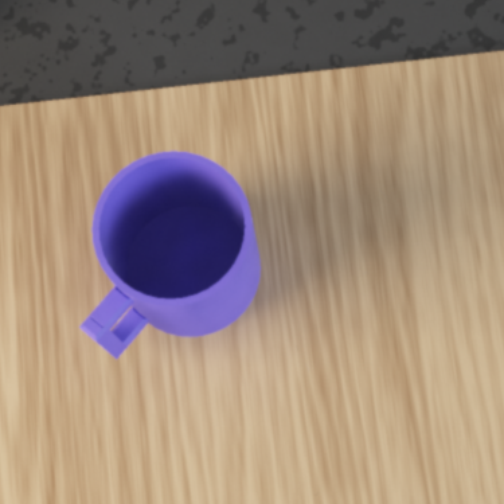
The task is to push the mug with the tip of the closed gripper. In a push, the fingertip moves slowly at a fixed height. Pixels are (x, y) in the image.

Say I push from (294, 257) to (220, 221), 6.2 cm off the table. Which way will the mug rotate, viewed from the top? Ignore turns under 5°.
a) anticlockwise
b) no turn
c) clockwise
a
